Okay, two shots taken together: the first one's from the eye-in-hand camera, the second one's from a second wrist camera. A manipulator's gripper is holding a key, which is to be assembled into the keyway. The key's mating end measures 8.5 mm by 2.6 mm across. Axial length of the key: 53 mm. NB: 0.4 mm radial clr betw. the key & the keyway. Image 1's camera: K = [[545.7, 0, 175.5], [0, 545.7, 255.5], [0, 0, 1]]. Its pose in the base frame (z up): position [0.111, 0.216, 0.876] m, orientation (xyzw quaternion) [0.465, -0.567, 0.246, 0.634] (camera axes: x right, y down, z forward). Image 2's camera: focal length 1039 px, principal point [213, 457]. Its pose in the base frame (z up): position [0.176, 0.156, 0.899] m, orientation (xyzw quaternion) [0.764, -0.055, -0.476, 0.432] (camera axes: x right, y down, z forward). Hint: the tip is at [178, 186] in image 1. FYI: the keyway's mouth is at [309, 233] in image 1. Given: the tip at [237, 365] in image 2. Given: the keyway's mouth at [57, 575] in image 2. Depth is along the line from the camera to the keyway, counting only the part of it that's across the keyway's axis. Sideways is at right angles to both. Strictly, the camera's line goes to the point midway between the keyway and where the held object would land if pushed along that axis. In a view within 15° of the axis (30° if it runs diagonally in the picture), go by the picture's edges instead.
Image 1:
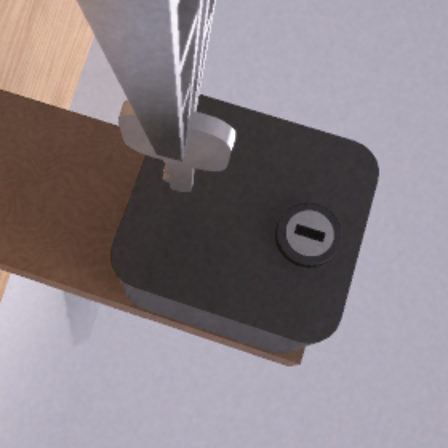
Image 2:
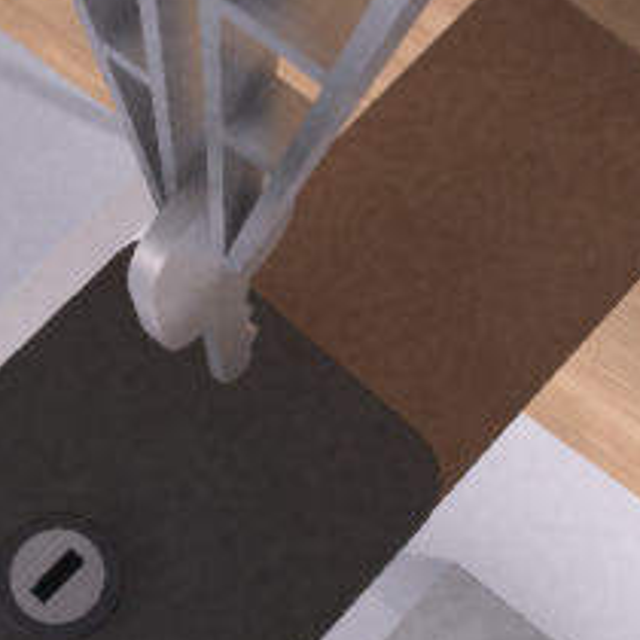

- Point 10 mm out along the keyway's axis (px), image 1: [318, 223]
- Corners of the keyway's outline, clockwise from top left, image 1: [296, 223], [326, 232], [323, 242], [293, 233]
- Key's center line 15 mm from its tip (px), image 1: [177, 171]
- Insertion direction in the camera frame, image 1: [0.00, 0.24, 0.97]
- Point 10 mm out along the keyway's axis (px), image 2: [47, 567]
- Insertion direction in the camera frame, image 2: [0.00, 0.24, 0.97]
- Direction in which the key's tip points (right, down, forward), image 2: [0.08, 0.28, 0.96]
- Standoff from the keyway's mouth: 7.2 mm
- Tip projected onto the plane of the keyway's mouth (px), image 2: [236, 380]
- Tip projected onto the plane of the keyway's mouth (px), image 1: [177, 195]
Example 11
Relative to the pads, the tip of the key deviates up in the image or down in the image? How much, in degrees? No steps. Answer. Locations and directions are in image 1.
5.4° up
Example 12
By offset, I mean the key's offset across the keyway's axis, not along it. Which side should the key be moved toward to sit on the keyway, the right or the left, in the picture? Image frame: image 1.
right
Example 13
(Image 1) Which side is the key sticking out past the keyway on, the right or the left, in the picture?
left
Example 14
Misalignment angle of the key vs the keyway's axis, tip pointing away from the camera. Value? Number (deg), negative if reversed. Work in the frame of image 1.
5.2
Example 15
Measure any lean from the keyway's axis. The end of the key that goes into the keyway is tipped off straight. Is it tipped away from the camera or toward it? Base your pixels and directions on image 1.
away
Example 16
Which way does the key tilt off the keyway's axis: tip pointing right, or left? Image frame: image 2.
Right
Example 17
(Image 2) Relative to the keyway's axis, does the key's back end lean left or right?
Left
